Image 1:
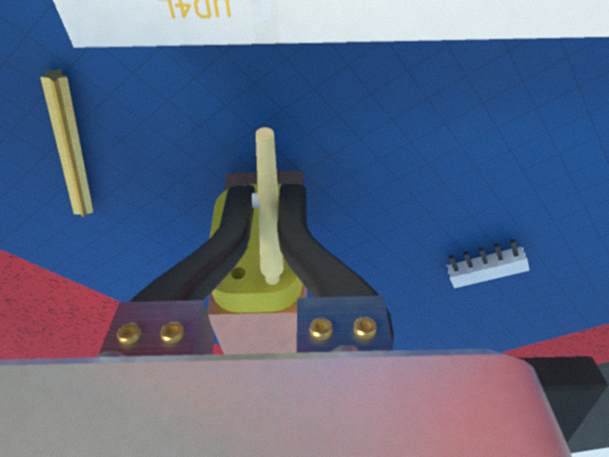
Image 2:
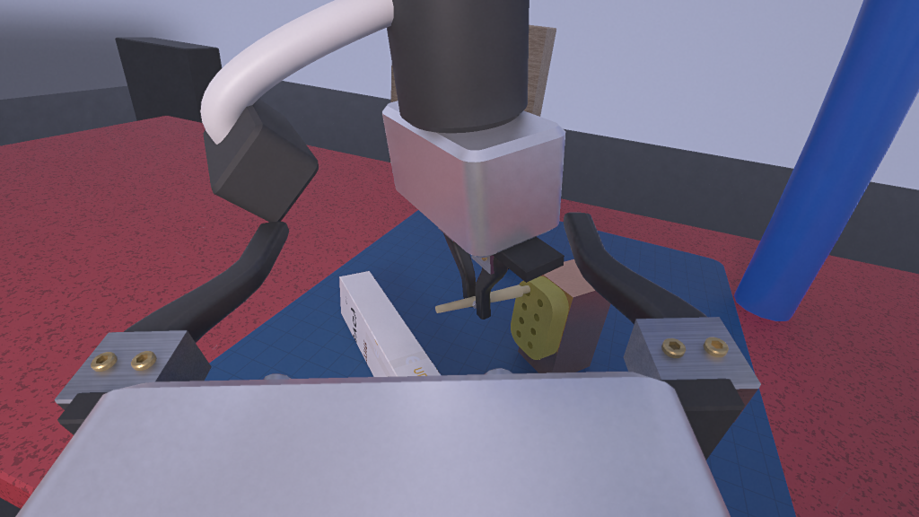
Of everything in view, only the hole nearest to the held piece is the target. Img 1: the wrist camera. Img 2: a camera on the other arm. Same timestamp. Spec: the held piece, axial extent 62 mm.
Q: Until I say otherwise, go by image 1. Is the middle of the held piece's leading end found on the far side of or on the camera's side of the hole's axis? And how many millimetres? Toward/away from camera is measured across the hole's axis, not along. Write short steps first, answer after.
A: Image 1: tip at (272, 278), hole at (273, 272)
Image 2: tip at (528, 288), hole at (527, 292)
Let g be the gap along the axis, d the offset away from image 1's camera, and s the offset to the right in image 1
s ≈ -0.7 mm
In image 1 it looks -2.1 mm out along the axis: 0.55 g + 0.83 d = -2.1
In image 2 it looks -1.0 mm out along the axis: 0.8 g + 0.32 d + 0.51 s = -1.0
Solving: g = 0.3 mm, d = -2.7 mm
Answer: camera's side, 2.7 mm
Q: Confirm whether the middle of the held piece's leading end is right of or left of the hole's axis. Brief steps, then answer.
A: Tip at (272, 278), hole at (273, 272)
Gap along the axis ≈ 0.3 mm
Pushed straight in, it lands at (272, 279)
Its miss has a component of 2.1 px left
Scale that way ≈ 2.97 px/mm
Offset = 2.1 / 2.97 = 0.7 mm
Answer: left
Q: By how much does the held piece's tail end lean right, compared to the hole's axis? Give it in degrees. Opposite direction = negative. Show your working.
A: Tip at (272, 278)
50 mm back along its center line: (266, 171)
If it were straight, that would be at (254, 171)
The difference has a component of 12.4 px right
At about 4.02 px/mm, that's 12.4 / 4.02 = 3.1 mm
Its tail end leans asin(3.1 / 50) = 4° that way, so its tip points left
Answer: 4
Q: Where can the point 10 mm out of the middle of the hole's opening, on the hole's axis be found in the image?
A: (270, 255)
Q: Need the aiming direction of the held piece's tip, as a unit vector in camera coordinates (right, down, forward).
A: [-0.03, 0.62, 0.78]
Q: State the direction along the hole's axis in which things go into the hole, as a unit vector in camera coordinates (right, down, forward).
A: [0.04, 0.62, 0.78]
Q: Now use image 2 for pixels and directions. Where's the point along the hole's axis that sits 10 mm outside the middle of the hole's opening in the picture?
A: (514, 296)
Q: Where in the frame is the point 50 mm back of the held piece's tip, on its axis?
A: (456, 305)
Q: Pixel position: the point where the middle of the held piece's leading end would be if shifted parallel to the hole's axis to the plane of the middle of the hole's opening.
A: (528, 288)
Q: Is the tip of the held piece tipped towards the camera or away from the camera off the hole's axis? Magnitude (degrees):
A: towards, 3°
